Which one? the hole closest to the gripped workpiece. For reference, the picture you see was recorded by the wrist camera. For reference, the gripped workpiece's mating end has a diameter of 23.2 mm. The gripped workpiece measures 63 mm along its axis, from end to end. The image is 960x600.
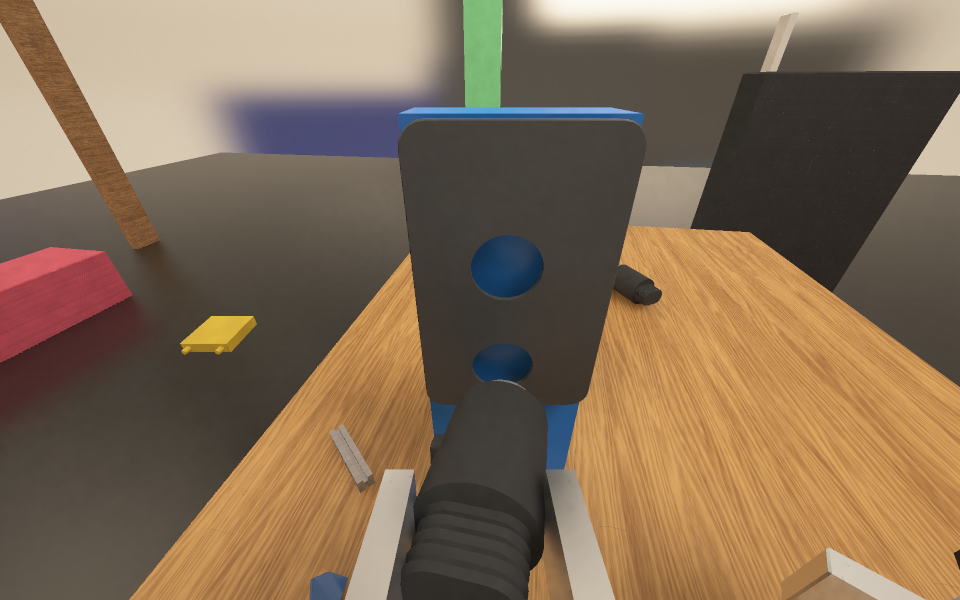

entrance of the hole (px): [502, 366]
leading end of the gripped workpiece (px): [503, 405]
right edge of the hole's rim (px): [532, 364]
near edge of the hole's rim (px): [500, 343]
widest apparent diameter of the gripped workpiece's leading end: 61 px
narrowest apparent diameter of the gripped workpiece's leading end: 49 px
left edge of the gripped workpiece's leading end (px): [474, 404]
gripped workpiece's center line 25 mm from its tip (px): [491, 458]
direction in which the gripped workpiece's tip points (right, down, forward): [0.20, -0.35, 0.92]
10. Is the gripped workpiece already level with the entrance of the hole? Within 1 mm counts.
no
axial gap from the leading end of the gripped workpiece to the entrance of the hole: 13.8 mm
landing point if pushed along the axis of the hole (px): [501, 378]
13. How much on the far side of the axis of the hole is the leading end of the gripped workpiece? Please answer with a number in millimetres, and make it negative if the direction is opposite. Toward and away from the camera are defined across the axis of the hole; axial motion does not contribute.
6.0
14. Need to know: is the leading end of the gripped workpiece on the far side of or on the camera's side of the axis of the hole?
far side
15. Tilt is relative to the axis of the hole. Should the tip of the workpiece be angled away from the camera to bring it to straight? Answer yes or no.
no
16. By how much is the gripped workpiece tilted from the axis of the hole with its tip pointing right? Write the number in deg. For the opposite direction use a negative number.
11
